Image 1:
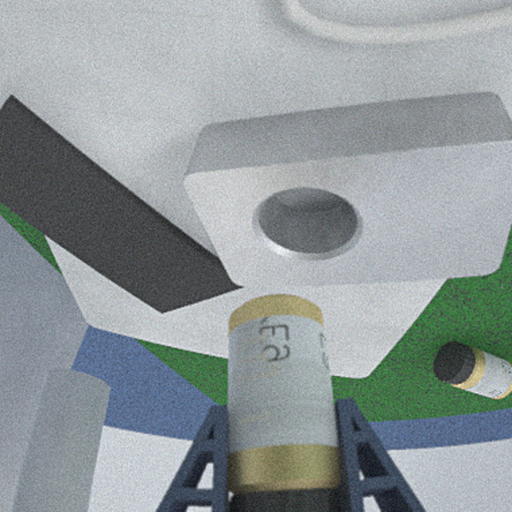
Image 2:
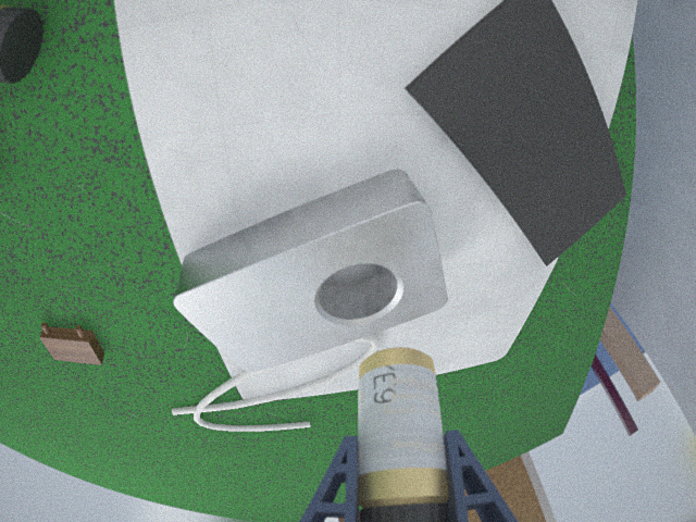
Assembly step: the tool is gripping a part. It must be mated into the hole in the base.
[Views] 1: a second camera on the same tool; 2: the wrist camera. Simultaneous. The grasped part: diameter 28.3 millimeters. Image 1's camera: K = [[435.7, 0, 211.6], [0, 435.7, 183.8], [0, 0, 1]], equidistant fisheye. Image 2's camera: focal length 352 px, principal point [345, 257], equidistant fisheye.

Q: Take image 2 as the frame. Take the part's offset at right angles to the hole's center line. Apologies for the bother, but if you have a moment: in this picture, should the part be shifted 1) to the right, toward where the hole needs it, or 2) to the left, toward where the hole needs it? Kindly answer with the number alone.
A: 2
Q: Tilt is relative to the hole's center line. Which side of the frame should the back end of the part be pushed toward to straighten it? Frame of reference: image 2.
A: Right
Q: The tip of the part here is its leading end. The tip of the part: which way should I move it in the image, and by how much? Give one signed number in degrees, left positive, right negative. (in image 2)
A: 11°
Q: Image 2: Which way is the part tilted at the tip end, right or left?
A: Right
